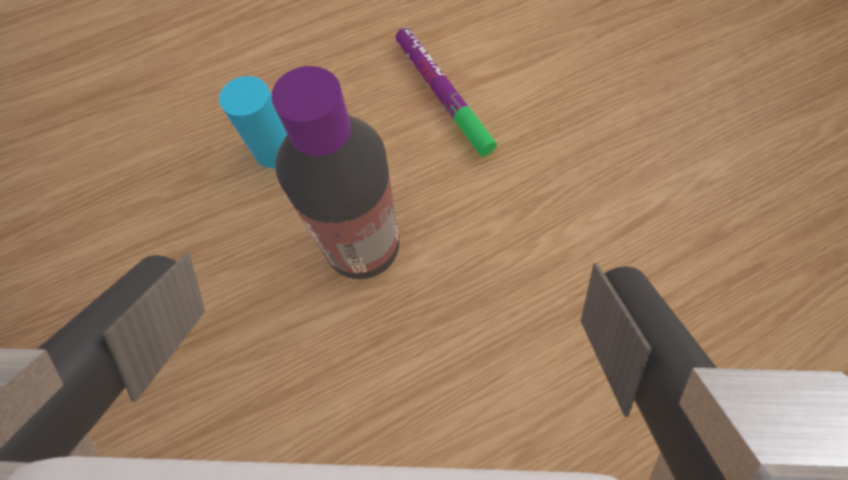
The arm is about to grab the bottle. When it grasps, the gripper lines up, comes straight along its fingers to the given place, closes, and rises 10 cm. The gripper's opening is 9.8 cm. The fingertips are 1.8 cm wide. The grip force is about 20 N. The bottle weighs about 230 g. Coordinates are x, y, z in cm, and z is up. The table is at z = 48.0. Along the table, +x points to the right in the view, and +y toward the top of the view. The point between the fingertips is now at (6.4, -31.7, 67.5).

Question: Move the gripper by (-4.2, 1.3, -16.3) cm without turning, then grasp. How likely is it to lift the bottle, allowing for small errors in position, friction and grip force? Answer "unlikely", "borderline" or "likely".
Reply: unlikely

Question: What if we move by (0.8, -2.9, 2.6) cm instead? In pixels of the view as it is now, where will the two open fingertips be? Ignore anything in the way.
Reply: (138, 402) and (707, 419)

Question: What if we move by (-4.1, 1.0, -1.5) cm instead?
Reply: (93, 265) and (424, 273)
